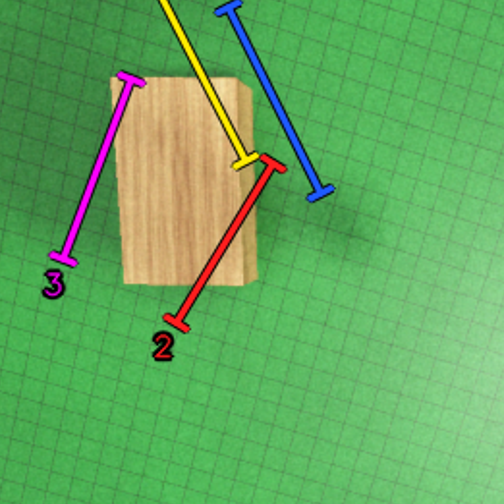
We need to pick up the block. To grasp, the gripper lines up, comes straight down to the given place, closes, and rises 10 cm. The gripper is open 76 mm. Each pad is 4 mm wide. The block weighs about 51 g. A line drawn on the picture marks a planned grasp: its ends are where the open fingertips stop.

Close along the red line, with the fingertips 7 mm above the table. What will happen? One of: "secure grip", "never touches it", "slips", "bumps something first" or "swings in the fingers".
slips
